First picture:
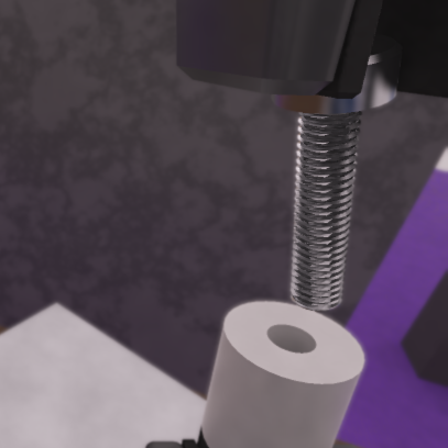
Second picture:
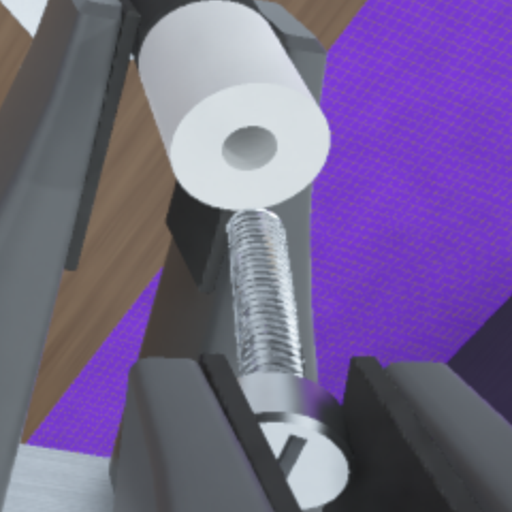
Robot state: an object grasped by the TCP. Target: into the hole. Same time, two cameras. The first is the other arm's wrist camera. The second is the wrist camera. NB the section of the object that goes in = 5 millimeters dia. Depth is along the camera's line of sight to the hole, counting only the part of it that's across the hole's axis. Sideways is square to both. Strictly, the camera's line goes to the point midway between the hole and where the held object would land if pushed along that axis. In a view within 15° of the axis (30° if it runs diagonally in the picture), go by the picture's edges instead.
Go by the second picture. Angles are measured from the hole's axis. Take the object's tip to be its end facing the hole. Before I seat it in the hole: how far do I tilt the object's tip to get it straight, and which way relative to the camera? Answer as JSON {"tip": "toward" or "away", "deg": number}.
{"tip": "toward", "deg": 5.7}

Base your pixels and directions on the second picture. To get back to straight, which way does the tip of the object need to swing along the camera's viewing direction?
Toward the camera

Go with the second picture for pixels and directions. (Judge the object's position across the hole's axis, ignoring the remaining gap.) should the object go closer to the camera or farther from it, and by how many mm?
closer to the camera, 2 mm

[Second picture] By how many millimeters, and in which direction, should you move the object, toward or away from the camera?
2 mm toward the camera
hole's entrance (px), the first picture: [291, 338]
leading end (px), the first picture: [315, 298]
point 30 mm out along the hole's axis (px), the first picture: [367, 84]
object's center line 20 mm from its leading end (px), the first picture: [329, 120]
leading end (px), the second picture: [255, 227]
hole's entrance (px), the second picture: [249, 148]
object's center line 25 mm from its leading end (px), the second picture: [281, 448]
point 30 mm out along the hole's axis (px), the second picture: [366, 393]
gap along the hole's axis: 8 mm
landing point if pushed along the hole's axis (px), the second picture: [232, 173]
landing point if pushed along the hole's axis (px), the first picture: [297, 356]
